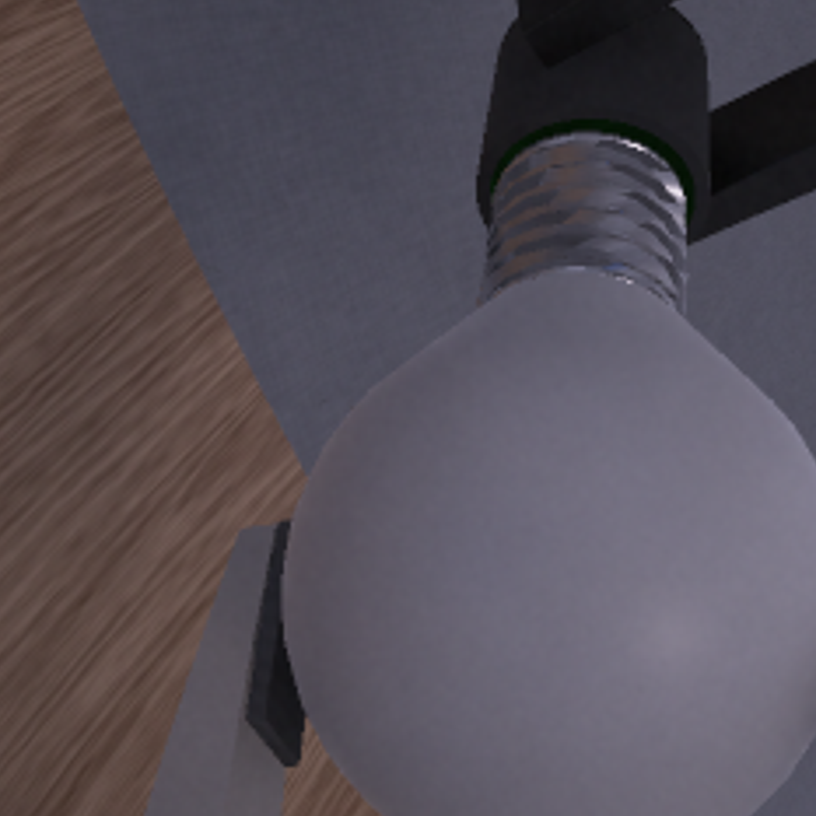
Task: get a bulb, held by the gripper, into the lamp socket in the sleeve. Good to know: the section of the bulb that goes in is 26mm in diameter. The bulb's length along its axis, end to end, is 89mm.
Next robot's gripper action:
It's lined up and straight, so push it straight in.
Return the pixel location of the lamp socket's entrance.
(592, 198)
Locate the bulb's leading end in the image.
(589, 200)
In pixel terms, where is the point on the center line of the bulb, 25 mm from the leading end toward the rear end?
(580, 341)
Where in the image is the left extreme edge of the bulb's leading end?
(501, 195)
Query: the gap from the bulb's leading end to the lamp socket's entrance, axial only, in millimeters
0.5 mm
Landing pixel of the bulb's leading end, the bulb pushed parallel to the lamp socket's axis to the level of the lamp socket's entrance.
(590, 197)
